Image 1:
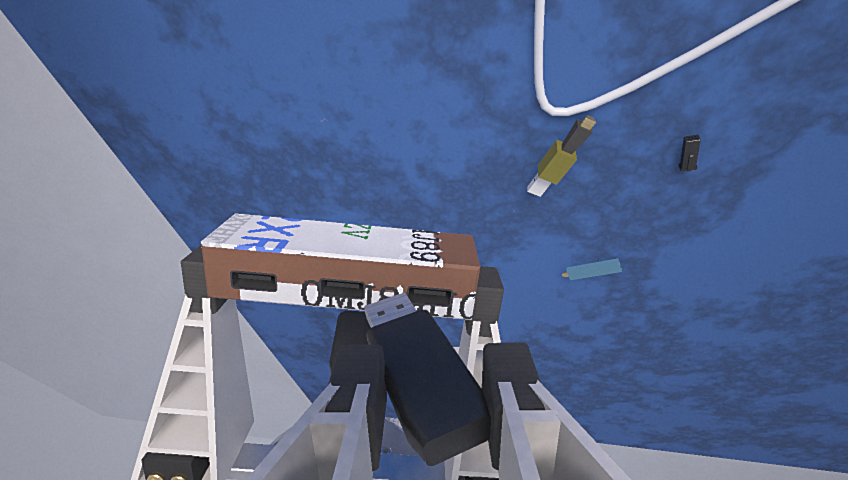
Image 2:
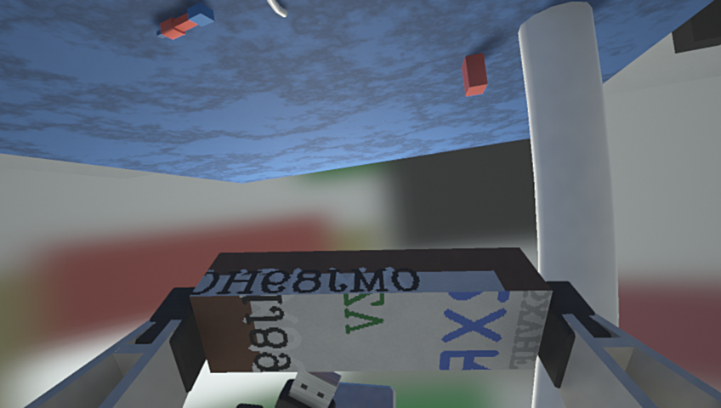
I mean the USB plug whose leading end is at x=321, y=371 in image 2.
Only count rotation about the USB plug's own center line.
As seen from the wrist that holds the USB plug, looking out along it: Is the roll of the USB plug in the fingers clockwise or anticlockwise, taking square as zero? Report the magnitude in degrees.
Anticlockwise, 7 degrees
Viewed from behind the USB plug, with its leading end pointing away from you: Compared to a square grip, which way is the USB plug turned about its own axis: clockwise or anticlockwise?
Anticlockwise
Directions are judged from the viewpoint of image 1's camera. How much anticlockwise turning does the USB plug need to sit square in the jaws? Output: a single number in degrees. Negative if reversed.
-7
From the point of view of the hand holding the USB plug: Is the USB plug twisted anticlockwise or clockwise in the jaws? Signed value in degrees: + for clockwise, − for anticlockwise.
-7
